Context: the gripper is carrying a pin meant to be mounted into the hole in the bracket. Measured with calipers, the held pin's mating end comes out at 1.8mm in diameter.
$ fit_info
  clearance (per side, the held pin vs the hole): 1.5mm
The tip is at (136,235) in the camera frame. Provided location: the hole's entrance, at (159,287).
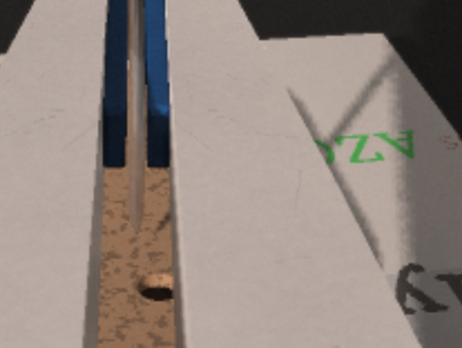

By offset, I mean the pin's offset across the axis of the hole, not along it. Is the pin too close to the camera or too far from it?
Too far
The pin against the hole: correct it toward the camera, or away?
toward the camera
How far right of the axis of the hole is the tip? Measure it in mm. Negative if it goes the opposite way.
-2.5
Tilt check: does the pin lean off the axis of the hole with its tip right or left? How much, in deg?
0.0 degrees
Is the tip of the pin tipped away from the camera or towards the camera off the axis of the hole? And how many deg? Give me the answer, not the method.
away, 0.4 degrees
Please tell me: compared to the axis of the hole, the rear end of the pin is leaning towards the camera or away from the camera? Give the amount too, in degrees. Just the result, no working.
towards, 0.4 degrees
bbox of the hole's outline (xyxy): [137, 274, 181, 300]
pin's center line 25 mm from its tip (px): (136,27)
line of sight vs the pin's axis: 57.3 degrees
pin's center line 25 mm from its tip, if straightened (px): (136,26)
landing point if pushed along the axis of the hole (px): (136,254)
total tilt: 0.4 degrees
